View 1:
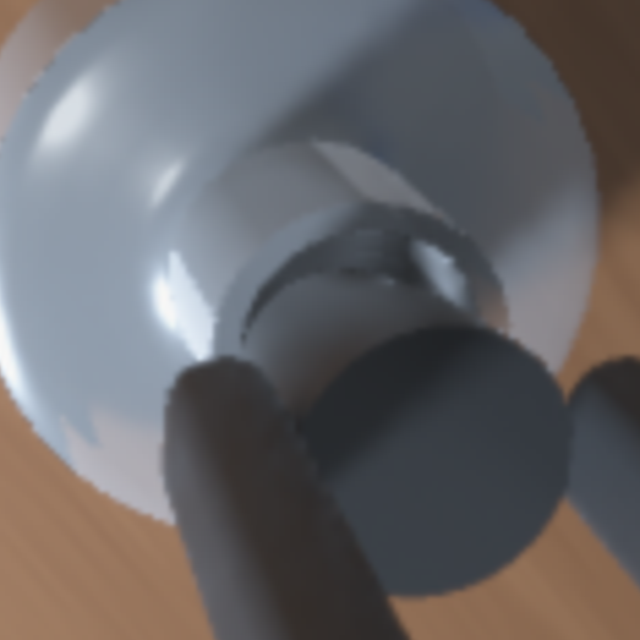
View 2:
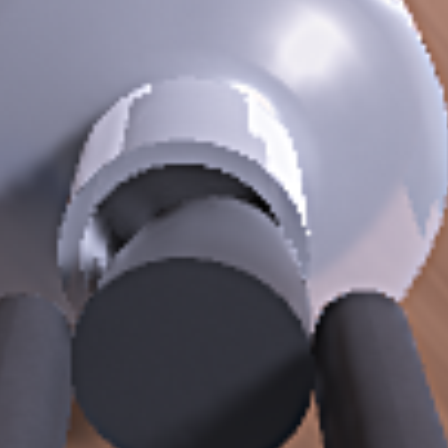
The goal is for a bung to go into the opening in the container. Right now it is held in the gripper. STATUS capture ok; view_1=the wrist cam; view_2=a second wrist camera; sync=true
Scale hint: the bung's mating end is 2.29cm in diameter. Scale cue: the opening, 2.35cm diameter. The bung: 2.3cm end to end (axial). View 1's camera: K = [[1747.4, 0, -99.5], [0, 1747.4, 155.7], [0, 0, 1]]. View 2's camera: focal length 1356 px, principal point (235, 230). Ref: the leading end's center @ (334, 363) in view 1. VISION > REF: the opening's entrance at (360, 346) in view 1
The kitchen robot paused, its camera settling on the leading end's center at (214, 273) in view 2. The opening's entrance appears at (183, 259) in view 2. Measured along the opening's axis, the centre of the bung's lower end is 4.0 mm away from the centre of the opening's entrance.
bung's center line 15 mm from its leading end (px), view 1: (397, 427)
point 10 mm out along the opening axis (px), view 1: (391, 386)
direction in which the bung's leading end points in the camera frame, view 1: [-0.12, -0.25, 0.96]
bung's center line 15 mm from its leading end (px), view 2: (199, 334)
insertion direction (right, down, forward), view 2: [-0.01, -0.39, 0.92]
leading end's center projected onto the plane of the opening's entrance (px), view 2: (215, 258)
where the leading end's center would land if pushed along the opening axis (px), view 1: (323, 347)

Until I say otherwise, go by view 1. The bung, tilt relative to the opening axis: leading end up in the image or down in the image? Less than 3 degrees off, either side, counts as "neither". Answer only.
neither

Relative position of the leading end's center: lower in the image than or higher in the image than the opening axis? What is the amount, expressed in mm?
0.1 mm lower

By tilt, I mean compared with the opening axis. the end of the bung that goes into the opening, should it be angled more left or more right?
right

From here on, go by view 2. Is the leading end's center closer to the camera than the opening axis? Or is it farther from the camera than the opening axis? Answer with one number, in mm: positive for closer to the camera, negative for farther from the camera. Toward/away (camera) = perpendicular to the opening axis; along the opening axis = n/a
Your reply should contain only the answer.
0.2
